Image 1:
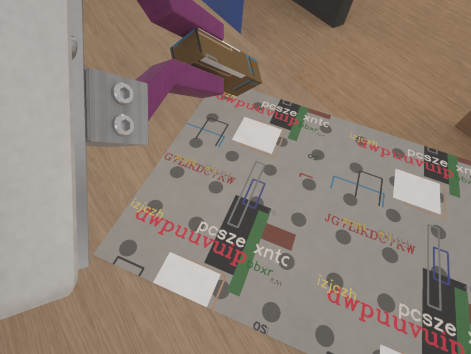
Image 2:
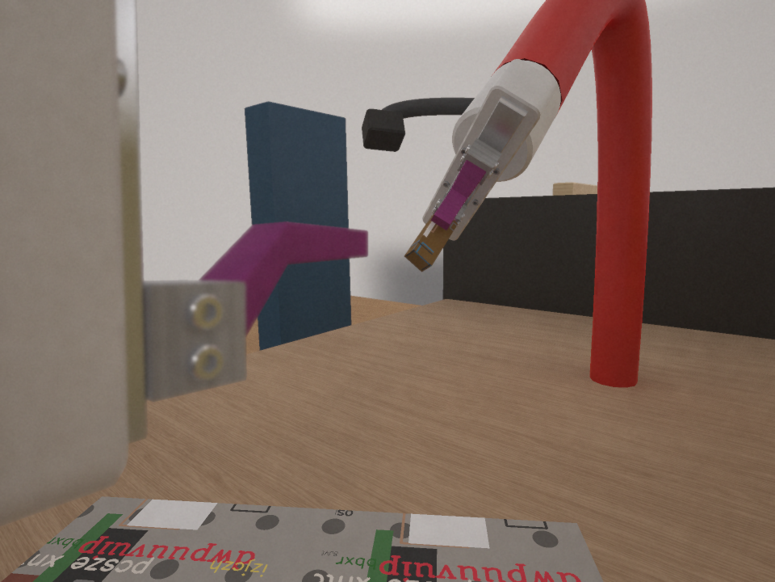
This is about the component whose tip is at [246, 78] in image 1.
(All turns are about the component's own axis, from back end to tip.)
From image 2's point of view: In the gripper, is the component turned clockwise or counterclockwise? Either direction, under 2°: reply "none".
clockwise
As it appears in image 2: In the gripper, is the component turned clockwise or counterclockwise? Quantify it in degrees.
clockwise, 15.7°
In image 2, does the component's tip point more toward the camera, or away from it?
toward
